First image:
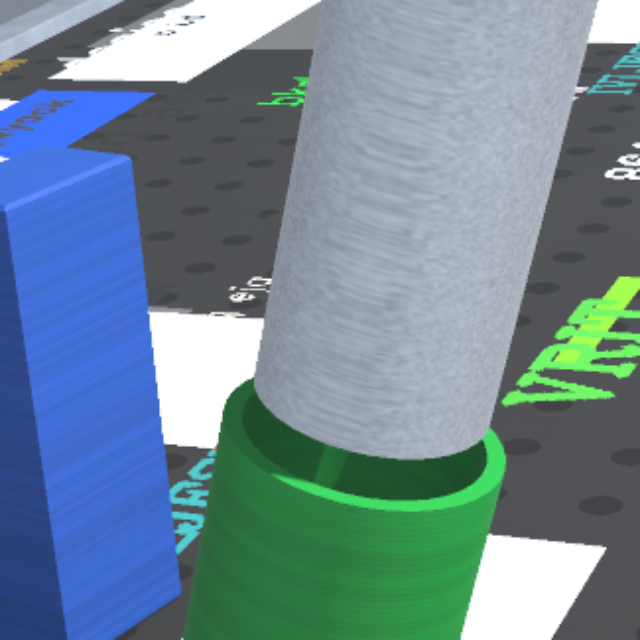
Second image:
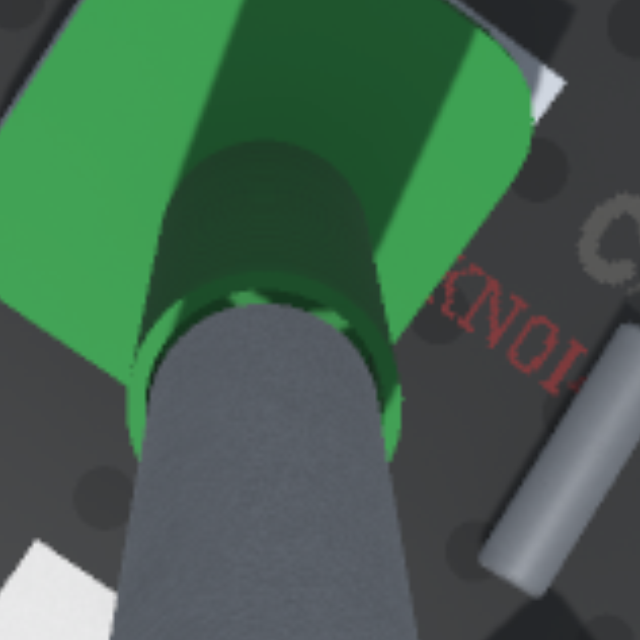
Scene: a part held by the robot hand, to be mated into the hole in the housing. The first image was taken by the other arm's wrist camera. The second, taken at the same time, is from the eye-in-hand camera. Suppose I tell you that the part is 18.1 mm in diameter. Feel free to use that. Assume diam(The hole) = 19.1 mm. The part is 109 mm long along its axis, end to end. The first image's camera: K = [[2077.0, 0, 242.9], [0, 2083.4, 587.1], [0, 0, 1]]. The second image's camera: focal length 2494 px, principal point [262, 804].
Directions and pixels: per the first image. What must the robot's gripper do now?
It's lined up and straight, so guide it straight in.
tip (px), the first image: [372, 397]
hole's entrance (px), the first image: [364, 434]
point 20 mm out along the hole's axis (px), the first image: [418, 190]
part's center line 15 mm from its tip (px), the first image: [412, 213]
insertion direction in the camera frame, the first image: [-0.16, 0.83, 0.54]
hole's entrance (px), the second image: [264, 409]
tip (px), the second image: [263, 418]
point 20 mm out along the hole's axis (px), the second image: [264, 479]
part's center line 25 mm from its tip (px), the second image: [263, 511]
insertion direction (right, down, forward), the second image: [0.00, -0.40, 0.92]
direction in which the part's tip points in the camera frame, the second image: [0.00, -0.40, 0.92]
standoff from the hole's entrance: 3 mm
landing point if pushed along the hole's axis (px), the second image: [263, 408]
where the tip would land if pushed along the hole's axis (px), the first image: [363, 434]
